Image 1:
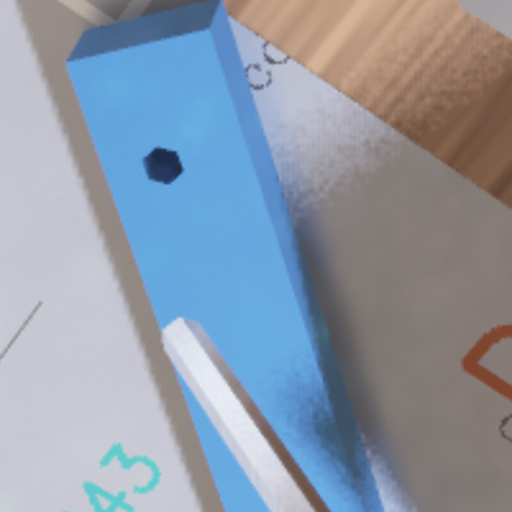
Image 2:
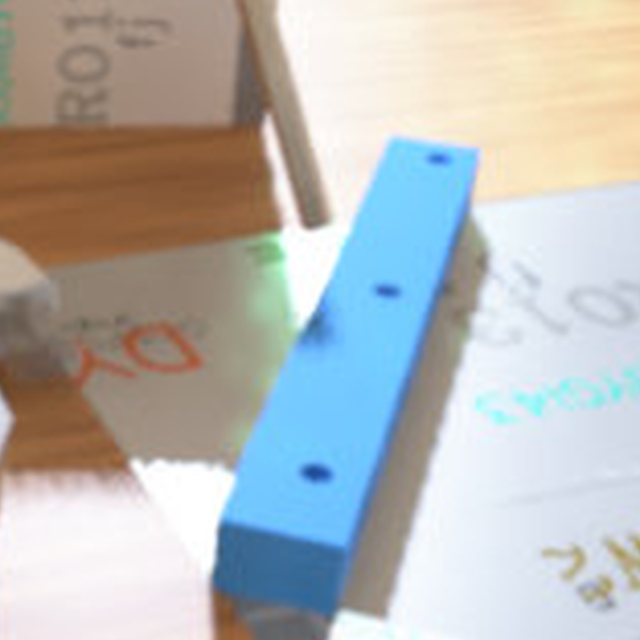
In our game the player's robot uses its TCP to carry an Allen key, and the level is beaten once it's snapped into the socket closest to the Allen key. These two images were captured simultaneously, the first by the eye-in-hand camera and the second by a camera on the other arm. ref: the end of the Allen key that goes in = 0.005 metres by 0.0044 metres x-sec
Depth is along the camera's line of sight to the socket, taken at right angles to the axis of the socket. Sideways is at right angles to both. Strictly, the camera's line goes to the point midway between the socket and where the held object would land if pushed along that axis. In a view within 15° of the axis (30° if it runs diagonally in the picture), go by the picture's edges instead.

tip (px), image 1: [180, 334]
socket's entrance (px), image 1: [162, 165]
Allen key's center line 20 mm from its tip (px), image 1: [238, 420]
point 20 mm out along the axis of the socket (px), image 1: [138, 227]
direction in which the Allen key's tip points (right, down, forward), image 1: [-0.46, -0.43, 0.78]
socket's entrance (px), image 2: [316, 473]
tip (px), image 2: [319, 229]
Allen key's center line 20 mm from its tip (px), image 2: [281, 96]
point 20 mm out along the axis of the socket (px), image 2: [332, 361]
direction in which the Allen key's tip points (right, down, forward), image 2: [0.31, 0.91, 0.26]
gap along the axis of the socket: 37.0 mm
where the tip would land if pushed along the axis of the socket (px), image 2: [291, 440]
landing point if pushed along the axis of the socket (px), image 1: [219, 206]

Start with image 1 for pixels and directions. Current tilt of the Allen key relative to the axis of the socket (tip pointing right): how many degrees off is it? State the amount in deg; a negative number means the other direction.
-26

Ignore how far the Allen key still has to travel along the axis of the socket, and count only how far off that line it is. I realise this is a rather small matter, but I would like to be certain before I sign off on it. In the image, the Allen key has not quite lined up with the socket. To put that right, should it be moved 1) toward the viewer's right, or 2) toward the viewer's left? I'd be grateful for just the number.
2

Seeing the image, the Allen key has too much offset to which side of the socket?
The right

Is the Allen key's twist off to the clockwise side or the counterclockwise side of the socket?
clockwise

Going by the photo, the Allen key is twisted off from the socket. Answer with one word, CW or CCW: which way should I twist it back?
CCW

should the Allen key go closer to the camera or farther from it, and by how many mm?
closer to the camera, 3.0 mm

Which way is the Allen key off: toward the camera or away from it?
Away from the camera, 3.0 mm.

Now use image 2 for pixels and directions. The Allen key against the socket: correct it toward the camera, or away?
toward the camera

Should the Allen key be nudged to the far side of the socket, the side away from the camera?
No

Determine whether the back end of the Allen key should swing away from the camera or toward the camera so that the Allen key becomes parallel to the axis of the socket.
toward

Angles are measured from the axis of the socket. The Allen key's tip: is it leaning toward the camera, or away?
toward
